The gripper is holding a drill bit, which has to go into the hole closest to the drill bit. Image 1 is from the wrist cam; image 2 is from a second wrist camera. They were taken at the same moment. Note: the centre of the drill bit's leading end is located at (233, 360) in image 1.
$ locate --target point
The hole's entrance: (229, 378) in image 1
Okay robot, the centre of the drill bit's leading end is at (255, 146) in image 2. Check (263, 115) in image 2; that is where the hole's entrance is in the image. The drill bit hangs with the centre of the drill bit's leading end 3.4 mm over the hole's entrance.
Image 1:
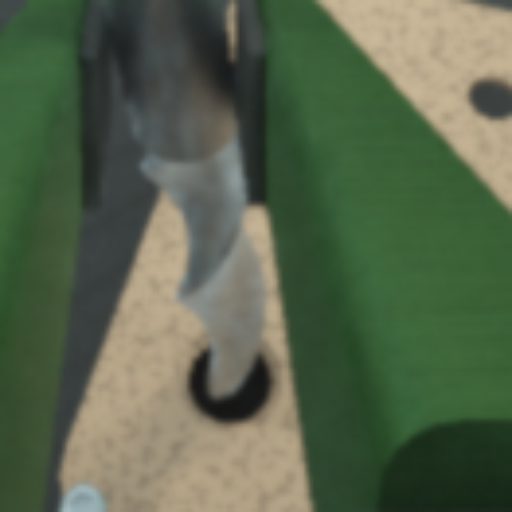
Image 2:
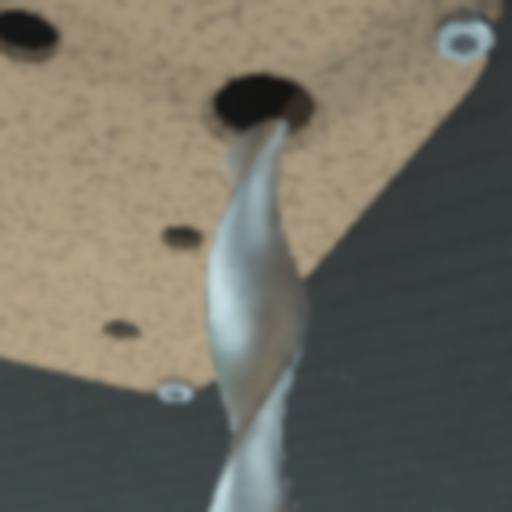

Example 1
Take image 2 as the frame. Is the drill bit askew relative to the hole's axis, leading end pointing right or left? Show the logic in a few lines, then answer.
Leading end at (255, 146)
30 mm back along its center line: (257, 375)
If it were straight, that would be at (236, 366)
The difference has a component of 21.9 px right
At about 8.33 px/mm, that's 21.9 / 8.33 = 2.6 mm
Its back end leans asin(2.6 / 30) = 5° that way, so its leading end points left
Final answer: Left

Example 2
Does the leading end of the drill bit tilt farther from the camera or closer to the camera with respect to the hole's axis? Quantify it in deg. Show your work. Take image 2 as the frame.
Leading end at (255, 146)
30 mm back along its center line: (257, 375)
If it were straight, that would be at (236, 366)
The difference has a component of 8.9 px farther from the camera
At about 3.91 px/mm, that's 8.9 / 3.91 = 2.3 mm
Its back end leans asin(2.3 / 30) = 4° that way, so its leading end points closer to the camera
Final answer: Closer, 4 degrees

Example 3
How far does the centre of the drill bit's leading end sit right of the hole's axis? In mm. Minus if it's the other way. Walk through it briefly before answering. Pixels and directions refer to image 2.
Leading end at (255, 146), hole at (263, 115)
Gap along the axis ≈ 3.4 mm
Pushed straight in, it lands at (257, 122)
Its miss has a component of 4.9 px left
Scale that way ≈ 8.04 px/mm
Offset = 4.9 / 8.04 = 0.6 mm
Final answer: -0.6

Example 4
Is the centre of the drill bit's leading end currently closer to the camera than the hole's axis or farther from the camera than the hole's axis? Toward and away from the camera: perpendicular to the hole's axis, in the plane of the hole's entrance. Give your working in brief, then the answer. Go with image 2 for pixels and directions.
Image 2: leading end at (255, 146), hole at (263, 115)
Image 1: leading end at (233, 360), hole at (229, 378)
Let g be the gap along the axis, d the offset away from image 2's camera, and s the offset to the right in image 2
s ≈ -0.6 mm
In image 2 it looks 3.6 mm out along the axis: 0.8 g + 0.6 d = 3.6
In image 1 it looks 2.5 mm out along the axis: 0.33 g + 0.94 d - 0.05 s = 2.5
Solving: g = 3.4 mm, d = 1.4 mm
Final answer: Farther
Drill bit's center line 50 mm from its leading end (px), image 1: (198, 179)
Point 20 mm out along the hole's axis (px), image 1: (230, 326)
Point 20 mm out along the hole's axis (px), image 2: (250, 259)
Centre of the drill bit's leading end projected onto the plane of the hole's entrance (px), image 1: (233, 368)

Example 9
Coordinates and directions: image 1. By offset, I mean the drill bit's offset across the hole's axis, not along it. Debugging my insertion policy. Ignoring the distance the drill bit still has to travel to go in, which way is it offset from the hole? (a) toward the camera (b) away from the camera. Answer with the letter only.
b

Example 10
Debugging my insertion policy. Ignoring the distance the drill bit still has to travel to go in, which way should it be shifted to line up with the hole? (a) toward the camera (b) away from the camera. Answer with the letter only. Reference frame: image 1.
a
